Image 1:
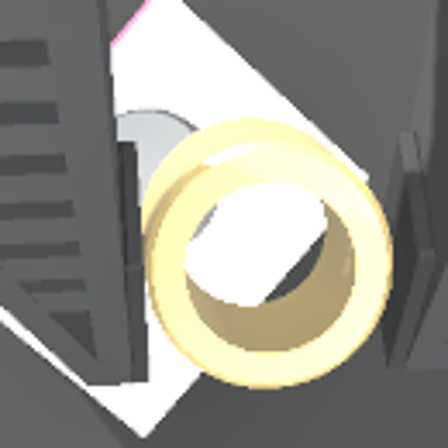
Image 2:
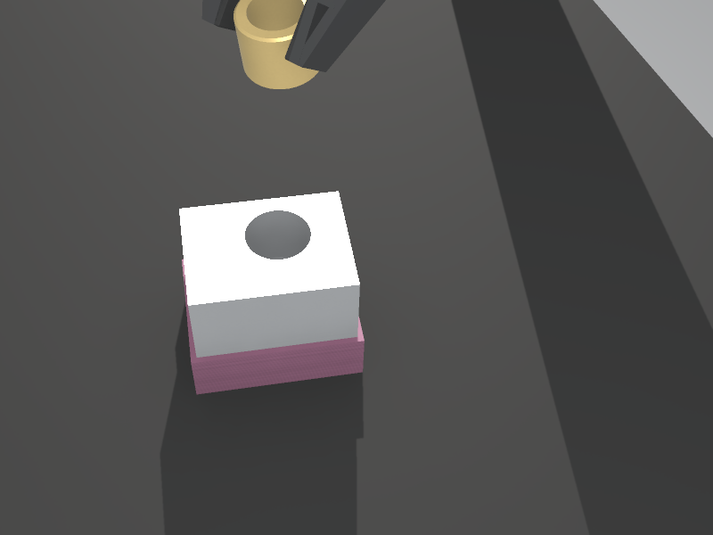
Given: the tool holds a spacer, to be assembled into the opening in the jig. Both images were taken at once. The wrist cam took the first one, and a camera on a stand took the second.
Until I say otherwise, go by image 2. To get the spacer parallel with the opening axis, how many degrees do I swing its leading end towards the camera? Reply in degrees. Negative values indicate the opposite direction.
5.7
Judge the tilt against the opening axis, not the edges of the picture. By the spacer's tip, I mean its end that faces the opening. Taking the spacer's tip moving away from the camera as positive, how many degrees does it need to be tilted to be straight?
-5.7°
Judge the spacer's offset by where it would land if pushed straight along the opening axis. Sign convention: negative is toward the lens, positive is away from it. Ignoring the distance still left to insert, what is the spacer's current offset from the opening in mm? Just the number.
-8
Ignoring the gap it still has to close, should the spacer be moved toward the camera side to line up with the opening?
No
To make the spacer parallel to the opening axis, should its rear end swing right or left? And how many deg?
5.0° right
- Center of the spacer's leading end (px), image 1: (250, 230)
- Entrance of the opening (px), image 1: (150, 182)
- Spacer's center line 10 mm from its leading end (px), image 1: (260, 249)
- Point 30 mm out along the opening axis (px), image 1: (155, 188)
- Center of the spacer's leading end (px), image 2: (283, 59)
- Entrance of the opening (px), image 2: (277, 234)
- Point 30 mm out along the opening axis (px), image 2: (274, 177)
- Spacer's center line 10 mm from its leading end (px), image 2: (279, 35)
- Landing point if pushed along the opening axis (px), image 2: (290, 249)
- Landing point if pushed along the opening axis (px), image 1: (199, 198)
